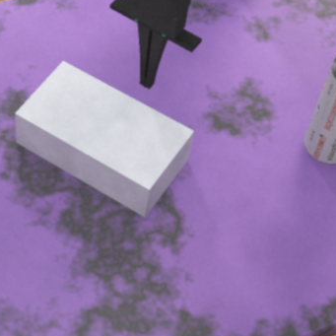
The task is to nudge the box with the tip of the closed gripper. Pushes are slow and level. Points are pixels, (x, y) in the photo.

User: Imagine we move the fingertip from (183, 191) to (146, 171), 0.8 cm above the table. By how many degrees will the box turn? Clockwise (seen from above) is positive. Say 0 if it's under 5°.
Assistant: 0
